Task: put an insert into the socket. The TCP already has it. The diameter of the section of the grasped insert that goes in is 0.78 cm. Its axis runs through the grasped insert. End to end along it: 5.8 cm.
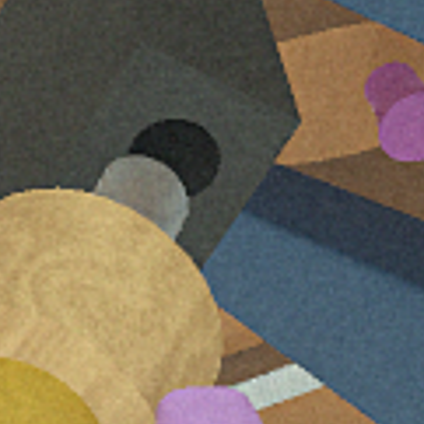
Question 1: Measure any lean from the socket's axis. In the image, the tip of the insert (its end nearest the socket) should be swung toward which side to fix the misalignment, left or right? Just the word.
left
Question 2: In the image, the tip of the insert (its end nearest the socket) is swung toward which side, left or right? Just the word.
right
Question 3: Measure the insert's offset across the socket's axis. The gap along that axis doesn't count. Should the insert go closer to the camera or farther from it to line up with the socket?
Farther
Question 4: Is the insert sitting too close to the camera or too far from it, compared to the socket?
Too close
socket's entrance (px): [173, 160]
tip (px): [144, 194]
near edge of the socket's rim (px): [166, 119]
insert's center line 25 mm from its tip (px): [48, 382]
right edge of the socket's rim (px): [219, 153]
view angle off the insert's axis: 37 degrees
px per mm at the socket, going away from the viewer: 9.9
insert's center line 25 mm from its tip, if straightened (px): [176, 394]
